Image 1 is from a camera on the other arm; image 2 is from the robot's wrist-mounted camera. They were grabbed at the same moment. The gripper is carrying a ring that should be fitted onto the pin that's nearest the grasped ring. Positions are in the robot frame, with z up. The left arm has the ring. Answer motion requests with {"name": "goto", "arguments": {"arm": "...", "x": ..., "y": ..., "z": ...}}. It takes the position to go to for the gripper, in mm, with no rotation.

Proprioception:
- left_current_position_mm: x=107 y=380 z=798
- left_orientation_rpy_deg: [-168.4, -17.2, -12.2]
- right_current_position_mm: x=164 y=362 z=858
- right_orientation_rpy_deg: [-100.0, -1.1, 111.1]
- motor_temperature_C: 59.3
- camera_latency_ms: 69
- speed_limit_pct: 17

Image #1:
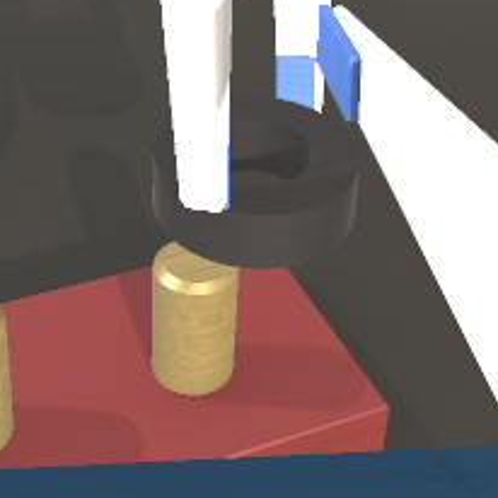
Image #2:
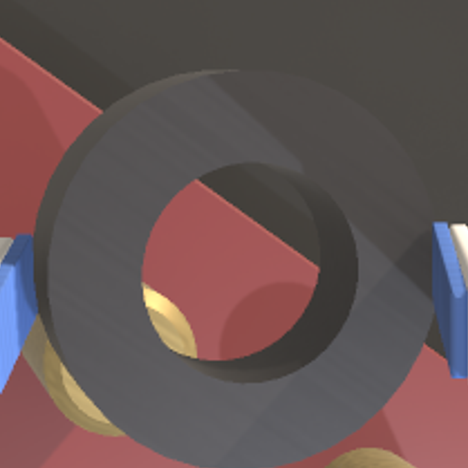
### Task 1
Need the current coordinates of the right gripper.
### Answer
x=164 y=362 z=858
